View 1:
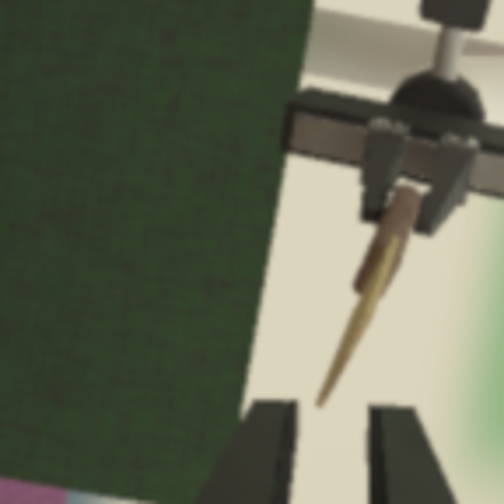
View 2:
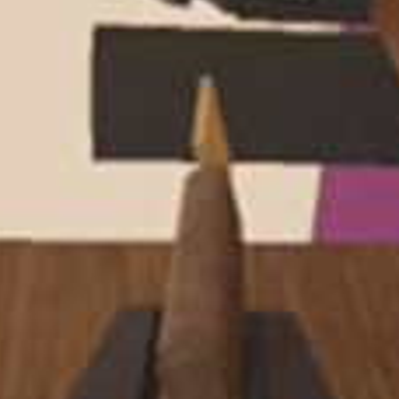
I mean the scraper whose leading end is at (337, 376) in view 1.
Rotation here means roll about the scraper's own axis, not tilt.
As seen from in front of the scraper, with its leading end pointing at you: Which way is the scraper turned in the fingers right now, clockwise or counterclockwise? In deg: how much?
Clockwise, 16.3°
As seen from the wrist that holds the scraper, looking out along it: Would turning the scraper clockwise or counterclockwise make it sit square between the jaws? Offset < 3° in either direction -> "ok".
Clockwise
